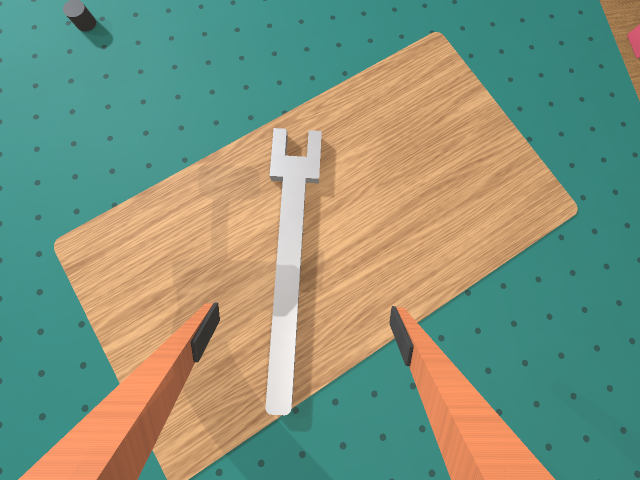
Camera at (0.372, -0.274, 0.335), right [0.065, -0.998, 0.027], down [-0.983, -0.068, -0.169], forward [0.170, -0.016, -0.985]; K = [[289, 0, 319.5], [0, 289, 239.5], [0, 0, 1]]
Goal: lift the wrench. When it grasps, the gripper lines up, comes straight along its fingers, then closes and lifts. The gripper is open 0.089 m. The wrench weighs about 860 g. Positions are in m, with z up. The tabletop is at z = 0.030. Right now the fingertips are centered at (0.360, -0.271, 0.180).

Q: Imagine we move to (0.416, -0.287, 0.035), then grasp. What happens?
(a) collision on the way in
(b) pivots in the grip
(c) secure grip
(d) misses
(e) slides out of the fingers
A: a

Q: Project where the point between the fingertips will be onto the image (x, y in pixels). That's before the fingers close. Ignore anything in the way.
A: (327, 248)

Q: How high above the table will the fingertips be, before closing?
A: 0.005 m
